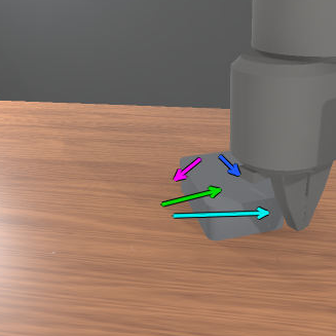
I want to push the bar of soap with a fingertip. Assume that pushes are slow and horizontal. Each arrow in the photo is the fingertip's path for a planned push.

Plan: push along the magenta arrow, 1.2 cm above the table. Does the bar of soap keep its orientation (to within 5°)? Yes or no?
No
